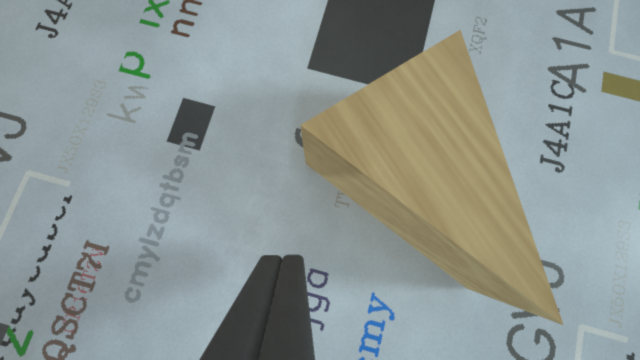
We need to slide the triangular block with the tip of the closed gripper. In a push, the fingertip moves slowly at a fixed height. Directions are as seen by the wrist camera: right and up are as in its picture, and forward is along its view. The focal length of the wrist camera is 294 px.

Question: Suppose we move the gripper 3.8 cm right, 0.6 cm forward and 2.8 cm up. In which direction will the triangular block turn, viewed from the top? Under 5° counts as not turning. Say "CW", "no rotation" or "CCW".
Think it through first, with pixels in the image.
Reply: The push goes from (282, 270) to (399, 180).
In the image, it goes mostly right.
The center of mass is at (410, 169).
The push's line passes through the center of mass.
Pushing right, through the center of mass, slides it with almost no turn.
Answer: no rotation
